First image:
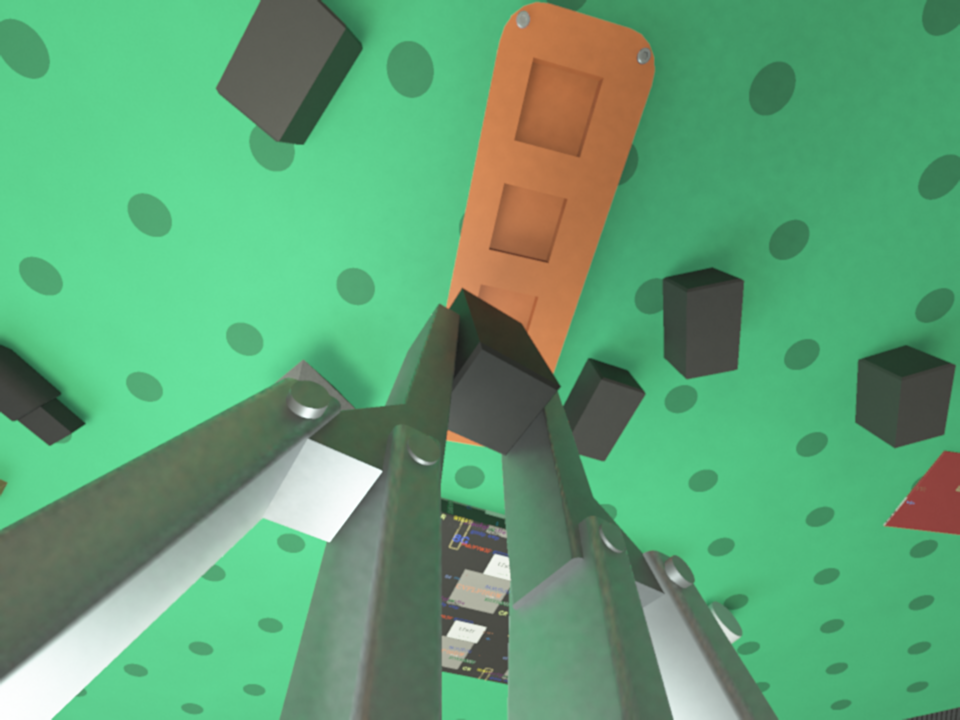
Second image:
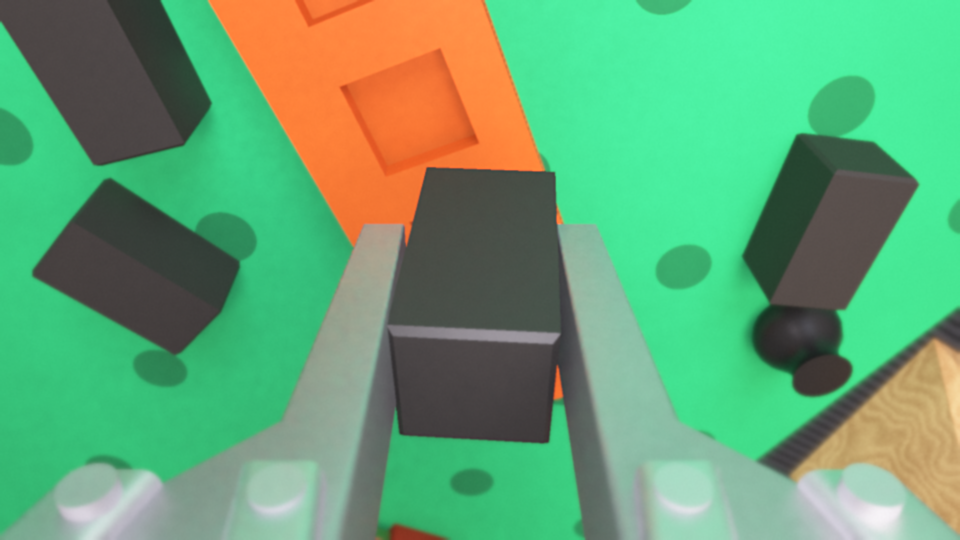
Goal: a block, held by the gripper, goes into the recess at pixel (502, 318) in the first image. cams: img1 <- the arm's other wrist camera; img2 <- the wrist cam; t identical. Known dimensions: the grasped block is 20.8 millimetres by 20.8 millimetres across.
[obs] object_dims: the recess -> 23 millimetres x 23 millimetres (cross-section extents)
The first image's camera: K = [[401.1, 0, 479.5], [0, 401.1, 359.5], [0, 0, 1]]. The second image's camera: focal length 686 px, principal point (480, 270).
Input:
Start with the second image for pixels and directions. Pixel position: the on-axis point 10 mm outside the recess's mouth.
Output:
(409, 136)
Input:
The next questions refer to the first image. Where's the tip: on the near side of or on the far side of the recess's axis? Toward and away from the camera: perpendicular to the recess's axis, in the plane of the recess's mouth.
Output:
Near side
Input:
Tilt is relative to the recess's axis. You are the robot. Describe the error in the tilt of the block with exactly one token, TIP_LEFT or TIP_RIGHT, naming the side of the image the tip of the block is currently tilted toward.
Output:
TIP_LEFT
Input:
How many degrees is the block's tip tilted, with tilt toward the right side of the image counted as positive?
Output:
-6°
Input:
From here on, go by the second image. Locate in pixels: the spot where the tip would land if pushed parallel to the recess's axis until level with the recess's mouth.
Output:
(481, 120)
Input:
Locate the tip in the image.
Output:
(490, 219)
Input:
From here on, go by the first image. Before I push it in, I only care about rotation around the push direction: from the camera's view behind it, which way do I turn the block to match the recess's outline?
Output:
Counterclockwise
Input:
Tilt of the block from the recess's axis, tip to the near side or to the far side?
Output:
Near side
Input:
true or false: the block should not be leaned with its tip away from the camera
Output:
false
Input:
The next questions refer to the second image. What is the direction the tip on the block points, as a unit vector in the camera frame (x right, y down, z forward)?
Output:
[0.07, -0.62, 0.78]
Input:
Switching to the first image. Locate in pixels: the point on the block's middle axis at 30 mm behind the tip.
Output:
(488, 384)
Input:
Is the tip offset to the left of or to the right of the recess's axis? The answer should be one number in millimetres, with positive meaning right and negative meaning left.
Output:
-10.6
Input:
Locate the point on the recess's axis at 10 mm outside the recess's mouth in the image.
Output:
(504, 327)
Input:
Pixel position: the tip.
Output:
(472, 333)
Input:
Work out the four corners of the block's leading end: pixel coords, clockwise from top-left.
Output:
(462, 290), (516, 323), (481, 372), (428, 344)
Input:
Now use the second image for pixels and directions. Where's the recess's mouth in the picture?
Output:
(411, 116)
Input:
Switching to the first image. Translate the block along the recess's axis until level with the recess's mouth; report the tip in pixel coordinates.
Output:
(472, 295)
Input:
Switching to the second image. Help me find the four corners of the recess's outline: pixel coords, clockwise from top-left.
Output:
(339, 86), (440, 47), (479, 143), (385, 176)
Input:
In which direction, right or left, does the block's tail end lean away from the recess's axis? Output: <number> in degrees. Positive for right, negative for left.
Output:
-6
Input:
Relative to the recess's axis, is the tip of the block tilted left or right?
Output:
Right
